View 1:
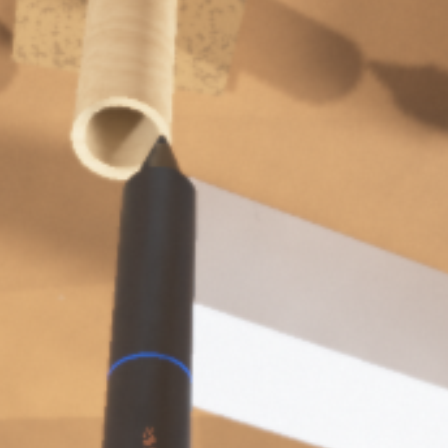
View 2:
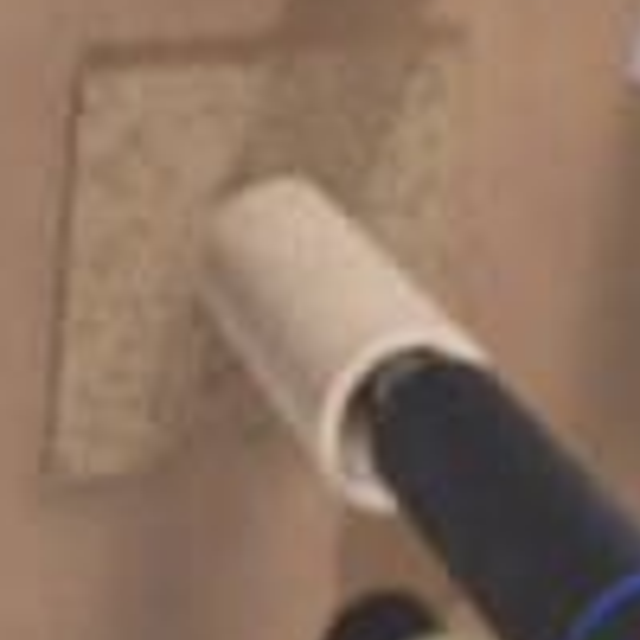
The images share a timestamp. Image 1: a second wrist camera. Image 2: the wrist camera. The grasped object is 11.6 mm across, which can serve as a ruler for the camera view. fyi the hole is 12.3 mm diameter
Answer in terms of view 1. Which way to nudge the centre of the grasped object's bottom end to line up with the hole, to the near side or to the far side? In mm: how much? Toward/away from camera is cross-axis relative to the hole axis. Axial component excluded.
2.9 mm to the far side

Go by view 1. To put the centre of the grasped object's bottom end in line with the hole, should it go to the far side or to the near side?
far side

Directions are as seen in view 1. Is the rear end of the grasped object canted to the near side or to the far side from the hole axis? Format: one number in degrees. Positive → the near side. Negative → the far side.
0

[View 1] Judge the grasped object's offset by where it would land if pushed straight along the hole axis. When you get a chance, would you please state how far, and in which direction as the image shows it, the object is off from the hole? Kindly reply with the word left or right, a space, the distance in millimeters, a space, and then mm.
right 6.6 mm

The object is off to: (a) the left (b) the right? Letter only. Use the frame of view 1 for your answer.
b
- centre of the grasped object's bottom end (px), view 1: (162, 137)
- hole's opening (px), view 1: (121, 139)
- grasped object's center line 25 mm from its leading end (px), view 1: (157, 241)
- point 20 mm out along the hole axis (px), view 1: (114, 220)
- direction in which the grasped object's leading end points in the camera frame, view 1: [0.03, -0.79, 0.61]
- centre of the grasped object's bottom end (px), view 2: (382, 363)
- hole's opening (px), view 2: (408, 417)
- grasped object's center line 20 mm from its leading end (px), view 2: (460, 454)
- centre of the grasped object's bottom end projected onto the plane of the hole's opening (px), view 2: (374, 353)
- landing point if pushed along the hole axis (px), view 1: (162, 128)
